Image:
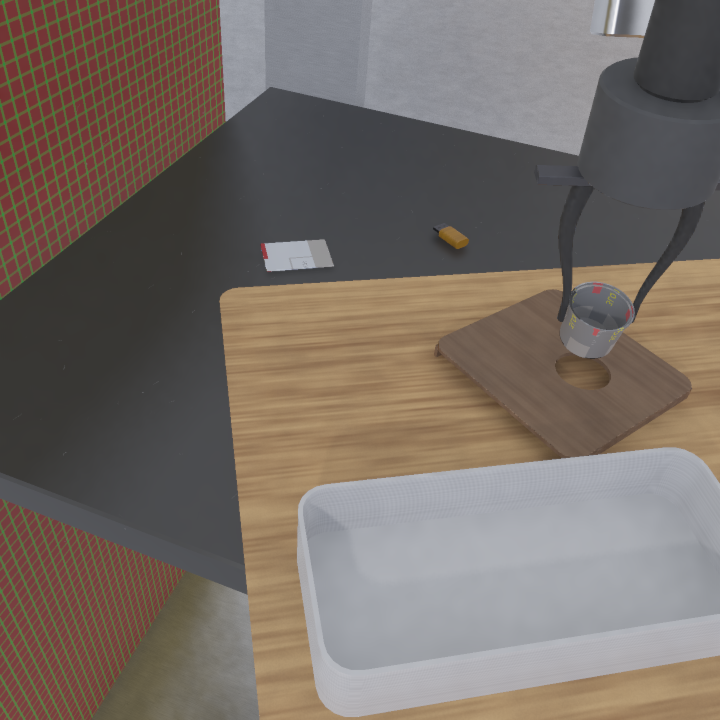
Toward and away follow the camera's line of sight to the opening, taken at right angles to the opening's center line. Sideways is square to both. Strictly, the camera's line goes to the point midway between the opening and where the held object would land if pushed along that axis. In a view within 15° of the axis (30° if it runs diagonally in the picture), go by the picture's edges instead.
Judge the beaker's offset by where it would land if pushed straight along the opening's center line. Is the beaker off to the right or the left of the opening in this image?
The left
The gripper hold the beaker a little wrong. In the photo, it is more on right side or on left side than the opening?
Left side
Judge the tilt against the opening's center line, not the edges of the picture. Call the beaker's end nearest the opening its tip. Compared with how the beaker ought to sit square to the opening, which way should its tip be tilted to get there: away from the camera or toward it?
Toward it
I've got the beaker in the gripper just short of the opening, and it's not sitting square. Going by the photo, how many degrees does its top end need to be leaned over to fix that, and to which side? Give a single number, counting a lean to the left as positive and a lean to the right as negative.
4°
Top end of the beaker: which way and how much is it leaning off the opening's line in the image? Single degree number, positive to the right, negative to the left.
4°
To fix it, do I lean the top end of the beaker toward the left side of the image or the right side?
Left side
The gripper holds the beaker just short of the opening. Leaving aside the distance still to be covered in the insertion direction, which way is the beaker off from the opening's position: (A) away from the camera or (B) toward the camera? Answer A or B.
A
